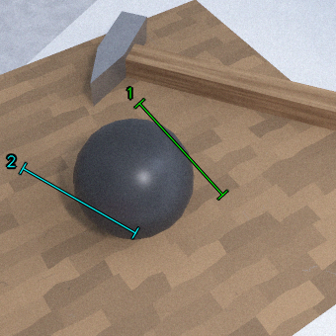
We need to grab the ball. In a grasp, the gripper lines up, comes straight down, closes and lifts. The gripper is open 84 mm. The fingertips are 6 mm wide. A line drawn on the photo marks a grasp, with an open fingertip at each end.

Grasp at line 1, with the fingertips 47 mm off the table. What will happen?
It slips out as the fingers close.
